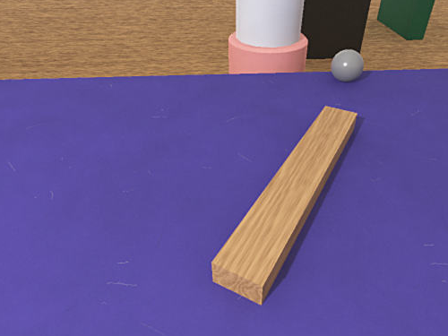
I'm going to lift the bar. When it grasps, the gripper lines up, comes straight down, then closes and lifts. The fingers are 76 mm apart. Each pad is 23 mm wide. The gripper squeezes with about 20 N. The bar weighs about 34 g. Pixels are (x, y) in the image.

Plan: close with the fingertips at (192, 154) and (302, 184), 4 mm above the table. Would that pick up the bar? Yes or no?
No
